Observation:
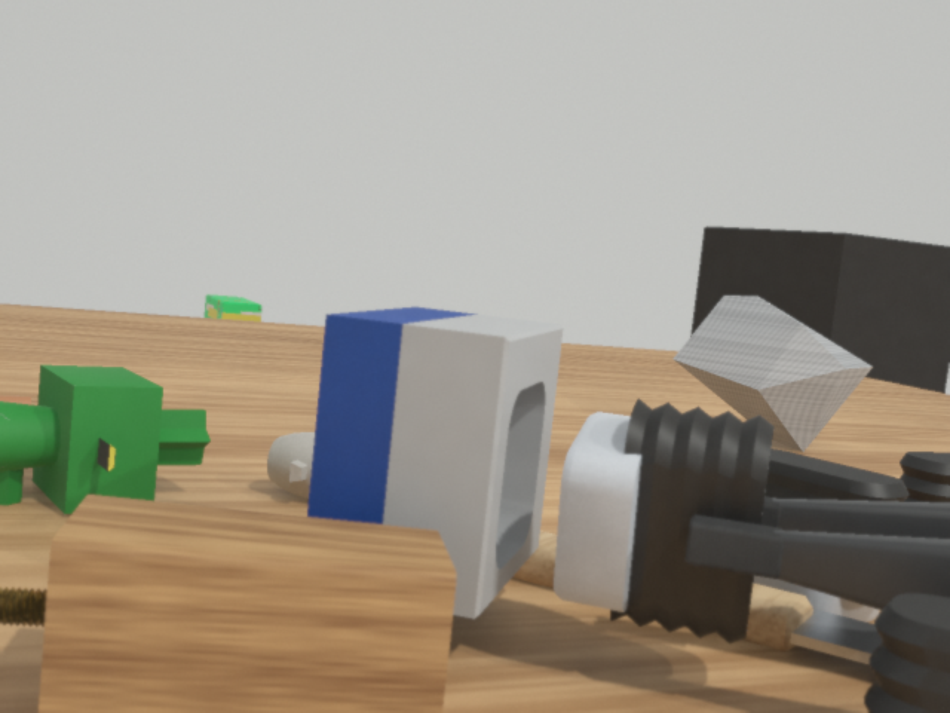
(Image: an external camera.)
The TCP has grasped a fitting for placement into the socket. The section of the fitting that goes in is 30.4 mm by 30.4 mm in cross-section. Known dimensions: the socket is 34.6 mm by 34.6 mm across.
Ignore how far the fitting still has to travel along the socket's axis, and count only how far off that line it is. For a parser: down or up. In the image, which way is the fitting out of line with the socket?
down

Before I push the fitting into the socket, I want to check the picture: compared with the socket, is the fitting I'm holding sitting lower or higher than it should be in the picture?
lower

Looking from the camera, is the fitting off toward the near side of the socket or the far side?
Near side
